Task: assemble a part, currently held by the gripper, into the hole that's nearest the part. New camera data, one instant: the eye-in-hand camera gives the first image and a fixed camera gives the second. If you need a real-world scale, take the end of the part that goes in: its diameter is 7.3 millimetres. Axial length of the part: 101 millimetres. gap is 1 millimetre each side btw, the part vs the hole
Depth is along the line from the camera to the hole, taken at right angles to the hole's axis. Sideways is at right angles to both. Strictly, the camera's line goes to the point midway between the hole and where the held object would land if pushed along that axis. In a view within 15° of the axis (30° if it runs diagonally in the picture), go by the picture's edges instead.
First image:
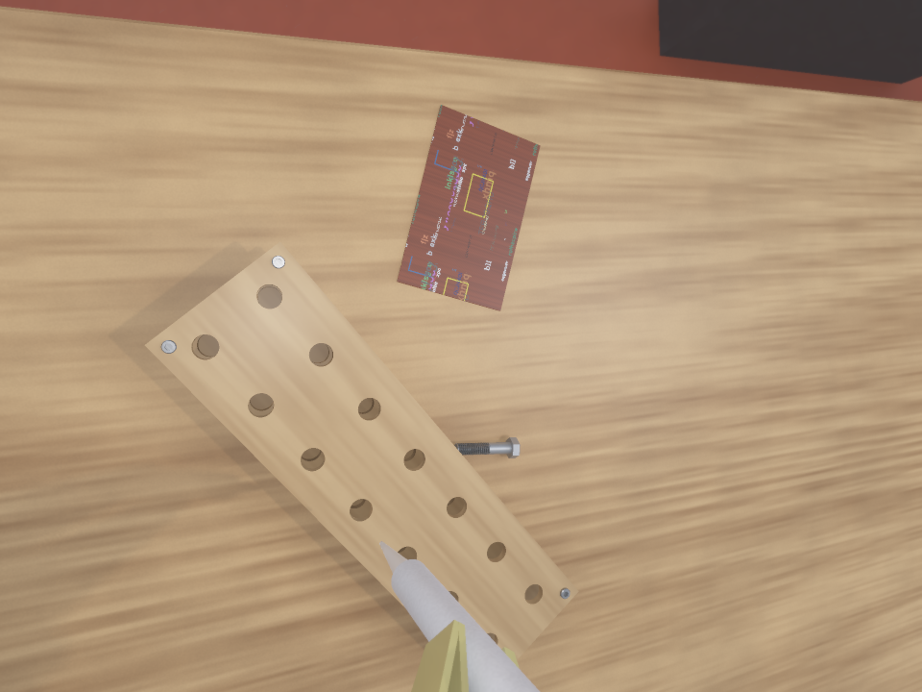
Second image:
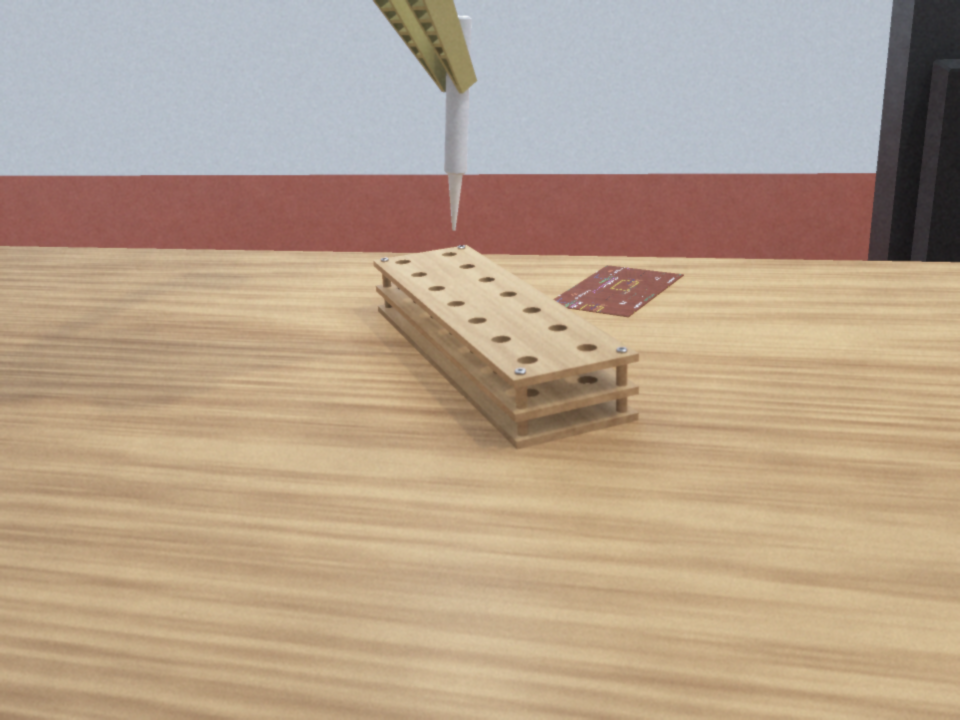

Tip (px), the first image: (381, 543)
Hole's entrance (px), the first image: (361, 510)
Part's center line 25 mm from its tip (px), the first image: (404, 572)
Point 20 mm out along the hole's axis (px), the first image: (369, 528)
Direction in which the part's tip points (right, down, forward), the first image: [-0.41, -0.01, 0.91]
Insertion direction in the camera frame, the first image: [-0.33, -0.05, 0.94]
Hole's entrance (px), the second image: (456, 303)
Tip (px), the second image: (453, 230)
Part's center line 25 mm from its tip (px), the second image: (455, 180)
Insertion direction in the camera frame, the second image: [0.05, 0.92, 0.38]
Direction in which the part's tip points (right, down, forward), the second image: [-0.04, 0.93, 0.37]
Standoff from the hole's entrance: 38 mm
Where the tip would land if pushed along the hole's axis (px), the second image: (458, 302)
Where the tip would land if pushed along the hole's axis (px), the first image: (363, 506)

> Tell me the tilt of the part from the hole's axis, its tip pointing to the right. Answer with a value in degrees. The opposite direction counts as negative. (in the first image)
-5

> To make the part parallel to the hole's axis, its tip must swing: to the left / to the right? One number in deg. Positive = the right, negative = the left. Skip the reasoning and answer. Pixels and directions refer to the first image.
5

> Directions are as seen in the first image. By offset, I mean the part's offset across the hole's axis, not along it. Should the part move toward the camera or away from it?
away

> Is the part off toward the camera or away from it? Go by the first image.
toward

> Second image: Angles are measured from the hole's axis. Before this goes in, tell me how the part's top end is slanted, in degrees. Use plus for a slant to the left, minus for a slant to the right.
-5°

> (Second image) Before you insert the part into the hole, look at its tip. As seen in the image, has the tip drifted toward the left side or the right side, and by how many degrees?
The left side, 5 degrees
